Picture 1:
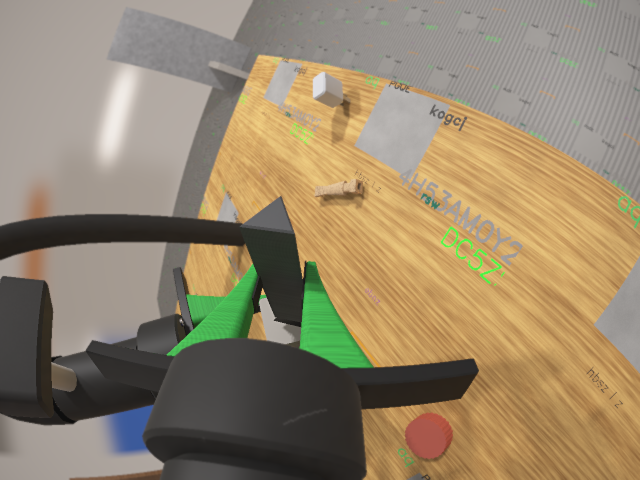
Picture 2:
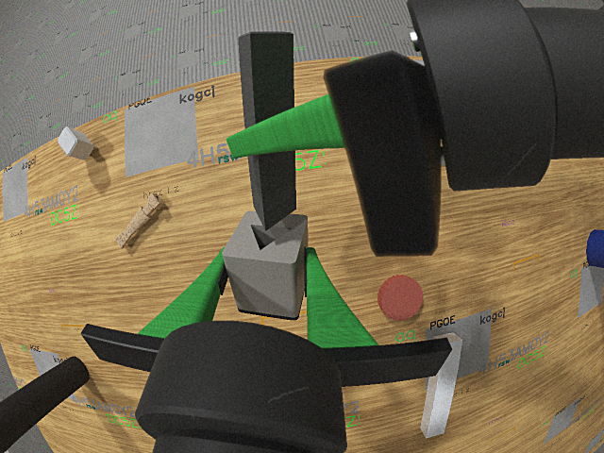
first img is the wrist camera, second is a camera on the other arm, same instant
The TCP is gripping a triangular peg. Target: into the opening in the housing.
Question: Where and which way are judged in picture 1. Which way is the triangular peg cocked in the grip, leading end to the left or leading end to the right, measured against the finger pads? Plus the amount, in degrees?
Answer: Right, 2.6 deg

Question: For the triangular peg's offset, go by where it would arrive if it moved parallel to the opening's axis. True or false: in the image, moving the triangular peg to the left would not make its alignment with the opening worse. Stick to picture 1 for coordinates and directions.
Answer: True

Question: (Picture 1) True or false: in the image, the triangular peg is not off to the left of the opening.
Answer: True

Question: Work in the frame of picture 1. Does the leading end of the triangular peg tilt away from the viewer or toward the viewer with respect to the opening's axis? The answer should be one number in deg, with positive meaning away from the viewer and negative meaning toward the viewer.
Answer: +1.1

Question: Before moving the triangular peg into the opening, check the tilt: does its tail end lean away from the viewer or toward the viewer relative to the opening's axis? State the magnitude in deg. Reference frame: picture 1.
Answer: Toward, 1.1 deg

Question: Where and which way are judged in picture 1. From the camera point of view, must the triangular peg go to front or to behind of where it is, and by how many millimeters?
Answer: To behind, 2.3 mm

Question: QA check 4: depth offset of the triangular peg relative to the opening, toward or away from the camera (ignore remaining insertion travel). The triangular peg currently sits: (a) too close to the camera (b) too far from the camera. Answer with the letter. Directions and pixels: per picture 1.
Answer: a
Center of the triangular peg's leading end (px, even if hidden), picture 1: (295, 311)
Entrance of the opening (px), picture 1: (292, 315)
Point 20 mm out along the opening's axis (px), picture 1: (289, 299)
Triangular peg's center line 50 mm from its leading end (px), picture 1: (281, 259)
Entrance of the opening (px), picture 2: (267, 233)
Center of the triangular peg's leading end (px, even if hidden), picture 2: (271, 216)
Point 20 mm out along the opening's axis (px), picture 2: (263, 195)
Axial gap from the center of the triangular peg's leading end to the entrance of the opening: 8.6 mm
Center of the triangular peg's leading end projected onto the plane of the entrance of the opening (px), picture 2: (273, 231)
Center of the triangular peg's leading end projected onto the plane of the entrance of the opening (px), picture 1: (296, 318)
